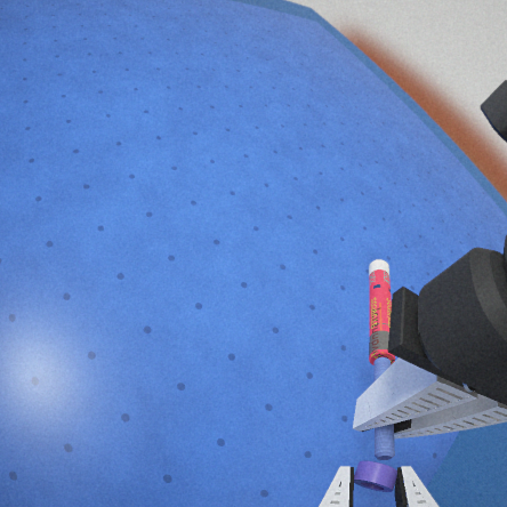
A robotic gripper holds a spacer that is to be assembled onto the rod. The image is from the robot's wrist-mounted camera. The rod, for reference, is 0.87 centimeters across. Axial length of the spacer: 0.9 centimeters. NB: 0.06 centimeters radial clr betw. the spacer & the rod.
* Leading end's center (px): (378, 467)
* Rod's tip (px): (384, 458)
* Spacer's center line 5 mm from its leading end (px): (375, 478)
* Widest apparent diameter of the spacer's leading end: 41 px
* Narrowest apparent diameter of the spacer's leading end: 9 px
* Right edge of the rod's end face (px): (391, 457)
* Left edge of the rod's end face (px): (377, 458)
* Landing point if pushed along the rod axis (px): (378, 457)
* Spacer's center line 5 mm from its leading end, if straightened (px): (378, 478)
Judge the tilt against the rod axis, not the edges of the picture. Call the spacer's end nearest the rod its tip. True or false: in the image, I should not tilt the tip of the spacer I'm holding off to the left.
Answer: False
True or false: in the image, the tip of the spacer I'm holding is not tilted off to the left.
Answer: True
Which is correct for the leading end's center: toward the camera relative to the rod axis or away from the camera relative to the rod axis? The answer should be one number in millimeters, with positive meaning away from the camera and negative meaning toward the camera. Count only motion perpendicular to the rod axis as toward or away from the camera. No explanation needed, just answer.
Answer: -1.2
